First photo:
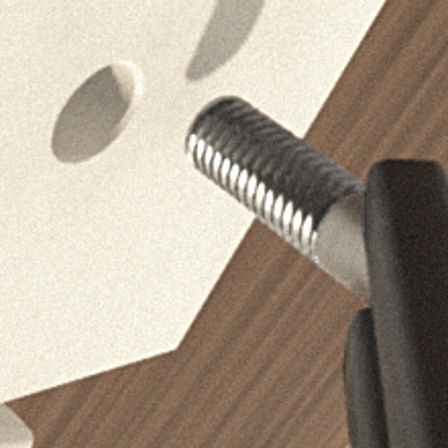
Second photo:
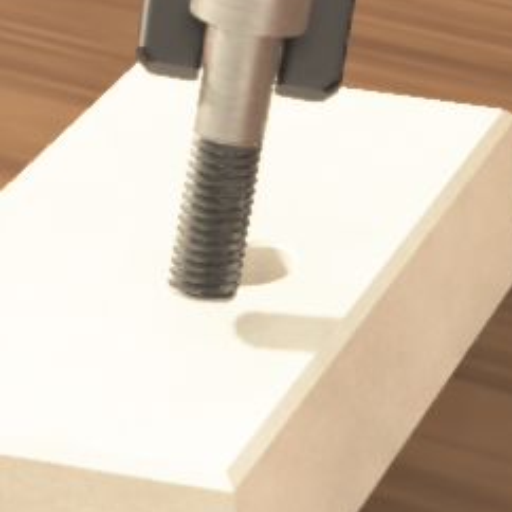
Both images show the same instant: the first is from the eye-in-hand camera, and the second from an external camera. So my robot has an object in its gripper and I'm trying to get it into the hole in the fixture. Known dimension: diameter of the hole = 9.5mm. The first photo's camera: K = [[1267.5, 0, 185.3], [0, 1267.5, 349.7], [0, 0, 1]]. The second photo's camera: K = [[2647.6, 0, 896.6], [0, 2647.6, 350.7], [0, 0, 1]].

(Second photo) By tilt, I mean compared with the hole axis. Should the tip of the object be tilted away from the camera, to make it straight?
Yes

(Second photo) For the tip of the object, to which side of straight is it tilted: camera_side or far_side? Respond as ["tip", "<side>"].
["tip", "camera_side"]

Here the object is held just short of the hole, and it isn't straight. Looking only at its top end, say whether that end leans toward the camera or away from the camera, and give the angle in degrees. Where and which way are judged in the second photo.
Away from the camera, 10°

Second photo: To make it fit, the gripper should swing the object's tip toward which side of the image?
Right

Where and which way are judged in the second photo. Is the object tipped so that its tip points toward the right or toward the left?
Its tip points toward the left.

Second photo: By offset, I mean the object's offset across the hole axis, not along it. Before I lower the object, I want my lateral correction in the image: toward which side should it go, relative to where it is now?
The right.

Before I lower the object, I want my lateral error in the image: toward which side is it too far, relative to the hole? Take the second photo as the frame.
The left.

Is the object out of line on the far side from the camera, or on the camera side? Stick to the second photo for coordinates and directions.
On the camera side, 11.8 mm.

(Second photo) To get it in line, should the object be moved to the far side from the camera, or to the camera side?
To the far side from the camera, 11.8 mm.

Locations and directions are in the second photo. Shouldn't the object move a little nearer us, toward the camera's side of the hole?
No
